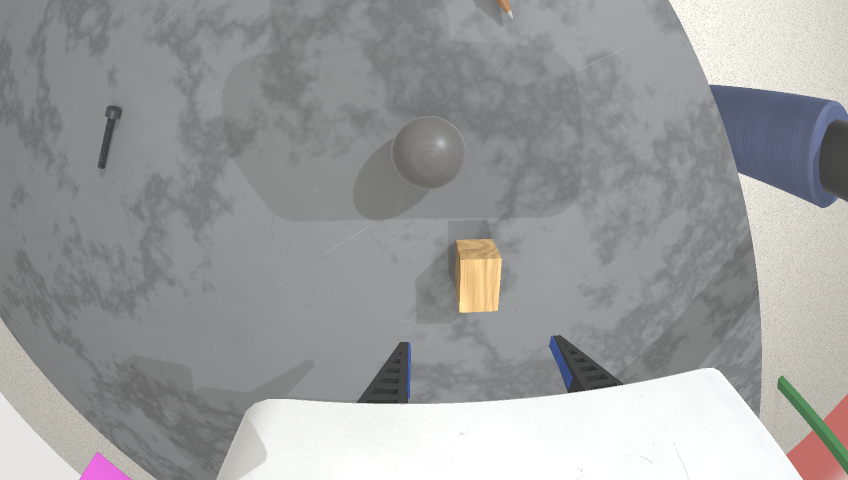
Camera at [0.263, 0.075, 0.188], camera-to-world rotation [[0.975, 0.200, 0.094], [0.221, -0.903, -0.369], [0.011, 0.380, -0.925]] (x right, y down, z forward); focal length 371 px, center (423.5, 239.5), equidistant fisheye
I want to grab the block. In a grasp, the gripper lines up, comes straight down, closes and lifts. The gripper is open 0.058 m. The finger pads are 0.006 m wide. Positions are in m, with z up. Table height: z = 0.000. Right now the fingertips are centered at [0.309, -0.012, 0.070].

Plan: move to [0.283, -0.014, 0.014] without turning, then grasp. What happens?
A finger hits the block on the way in.
